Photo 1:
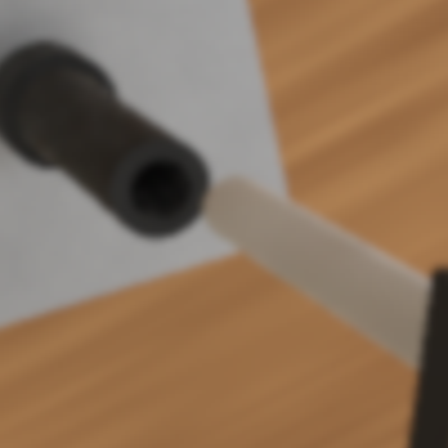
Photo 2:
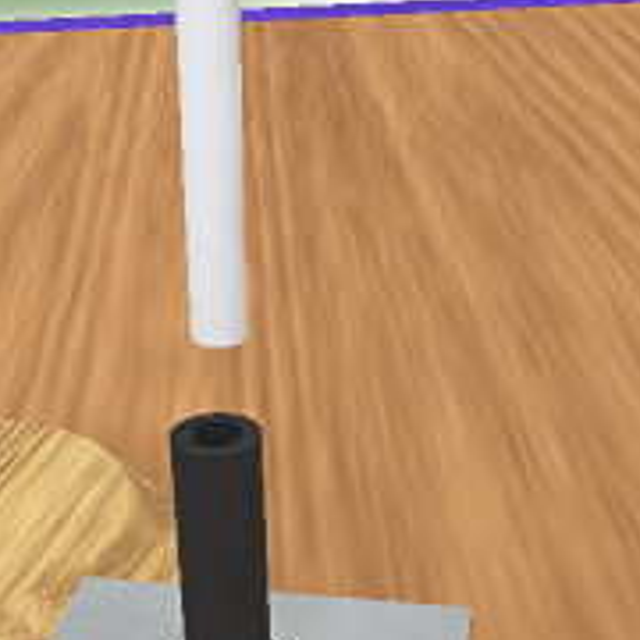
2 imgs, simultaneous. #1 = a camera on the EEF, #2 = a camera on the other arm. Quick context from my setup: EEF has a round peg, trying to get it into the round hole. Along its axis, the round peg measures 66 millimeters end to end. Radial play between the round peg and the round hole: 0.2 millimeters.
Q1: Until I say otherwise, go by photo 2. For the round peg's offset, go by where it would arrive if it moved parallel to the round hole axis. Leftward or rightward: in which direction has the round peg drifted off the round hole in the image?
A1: Rightward
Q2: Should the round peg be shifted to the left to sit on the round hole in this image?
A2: Yes
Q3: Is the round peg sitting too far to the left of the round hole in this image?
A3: No
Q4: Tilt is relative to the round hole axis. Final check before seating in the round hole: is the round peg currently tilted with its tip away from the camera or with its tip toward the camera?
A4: It is tilted with its tip 2° away from the camera.
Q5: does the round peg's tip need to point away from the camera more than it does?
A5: no
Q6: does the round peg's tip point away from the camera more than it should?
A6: yes
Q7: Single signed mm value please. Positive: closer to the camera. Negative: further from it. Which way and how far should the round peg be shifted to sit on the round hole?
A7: -2.6
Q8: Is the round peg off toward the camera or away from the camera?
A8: toward the camera
